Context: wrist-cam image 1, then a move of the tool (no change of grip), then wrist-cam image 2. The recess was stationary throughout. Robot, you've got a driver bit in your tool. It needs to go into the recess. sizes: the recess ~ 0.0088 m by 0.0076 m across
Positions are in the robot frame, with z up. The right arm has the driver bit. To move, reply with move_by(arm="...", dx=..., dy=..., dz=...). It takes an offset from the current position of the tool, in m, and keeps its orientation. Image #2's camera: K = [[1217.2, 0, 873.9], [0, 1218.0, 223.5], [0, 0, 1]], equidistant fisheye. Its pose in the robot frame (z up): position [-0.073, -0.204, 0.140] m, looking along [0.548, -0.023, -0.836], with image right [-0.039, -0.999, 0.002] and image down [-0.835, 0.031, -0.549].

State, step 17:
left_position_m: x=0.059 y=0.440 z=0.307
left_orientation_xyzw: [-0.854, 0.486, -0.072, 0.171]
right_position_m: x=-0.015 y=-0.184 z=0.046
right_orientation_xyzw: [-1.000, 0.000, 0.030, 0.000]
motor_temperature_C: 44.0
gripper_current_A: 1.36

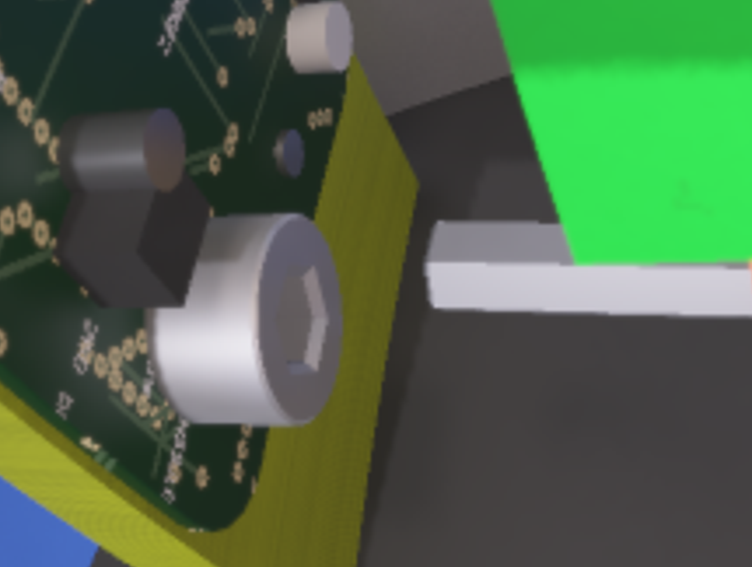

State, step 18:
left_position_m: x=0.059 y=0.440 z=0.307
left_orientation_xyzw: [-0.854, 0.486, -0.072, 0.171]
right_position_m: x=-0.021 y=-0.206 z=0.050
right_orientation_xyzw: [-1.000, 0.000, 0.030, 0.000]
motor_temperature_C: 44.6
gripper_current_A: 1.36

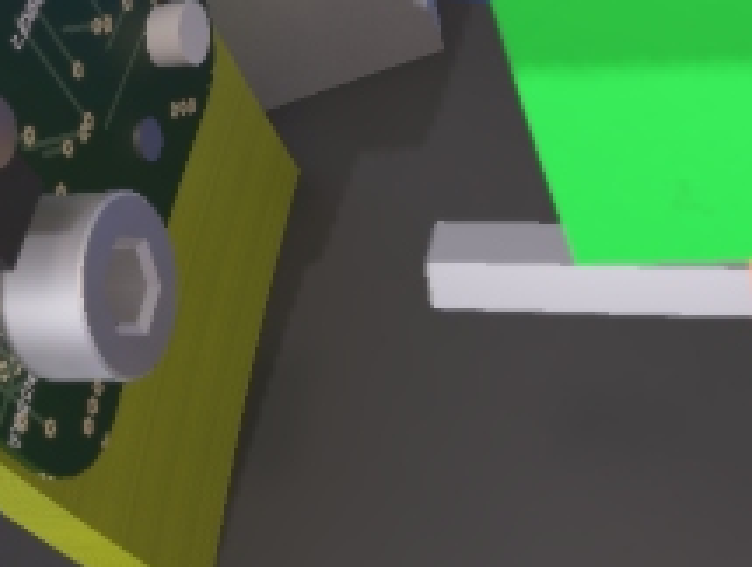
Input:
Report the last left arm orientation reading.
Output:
[-0.854, 0.486, -0.072, 0.171]
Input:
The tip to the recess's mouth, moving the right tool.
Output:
move_by(arm="right", dx=0.002, dy=0.035, dz=-0.005)
